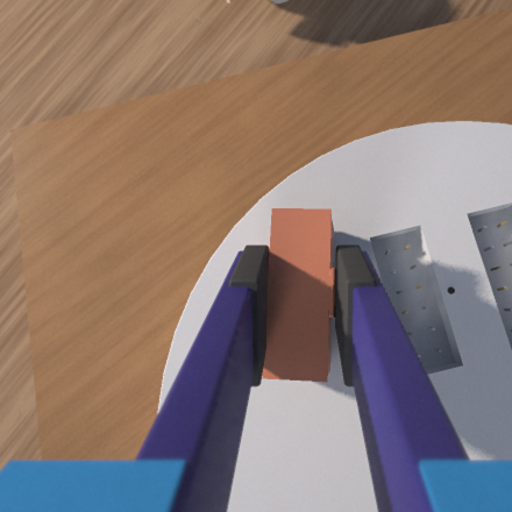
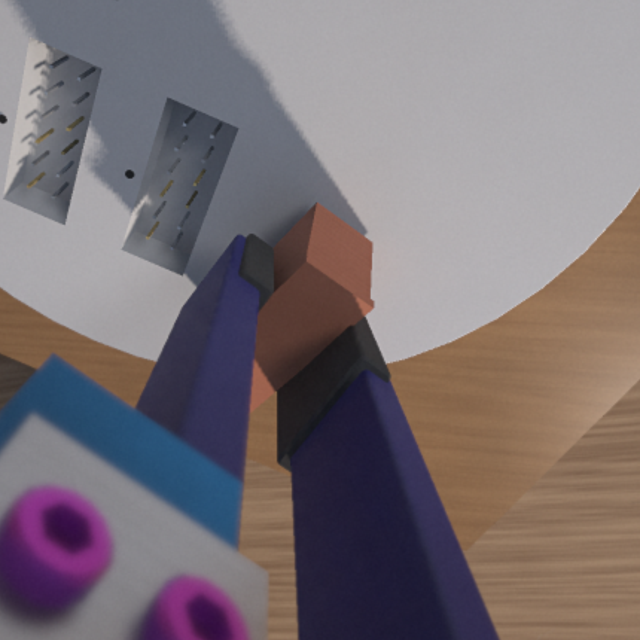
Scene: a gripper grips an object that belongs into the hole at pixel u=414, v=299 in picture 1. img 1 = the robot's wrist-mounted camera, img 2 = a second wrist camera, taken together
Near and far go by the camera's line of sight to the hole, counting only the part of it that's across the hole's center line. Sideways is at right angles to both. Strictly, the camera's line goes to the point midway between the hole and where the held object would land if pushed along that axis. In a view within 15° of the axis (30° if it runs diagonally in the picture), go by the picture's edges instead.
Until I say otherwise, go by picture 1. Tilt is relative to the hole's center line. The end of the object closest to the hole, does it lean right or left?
It leans right.
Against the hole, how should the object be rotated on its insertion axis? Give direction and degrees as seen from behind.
Anticlockwise 16°
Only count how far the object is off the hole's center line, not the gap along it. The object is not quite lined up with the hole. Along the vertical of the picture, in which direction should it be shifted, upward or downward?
Downward
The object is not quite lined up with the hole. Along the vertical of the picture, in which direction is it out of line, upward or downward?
Upward
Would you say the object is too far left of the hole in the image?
Yes
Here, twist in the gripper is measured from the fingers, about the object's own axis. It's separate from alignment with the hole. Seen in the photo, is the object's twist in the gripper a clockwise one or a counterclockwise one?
It's a clockwise twist.
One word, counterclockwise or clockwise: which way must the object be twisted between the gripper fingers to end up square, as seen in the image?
counterclockwise
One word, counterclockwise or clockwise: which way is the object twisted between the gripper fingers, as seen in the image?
clockwise
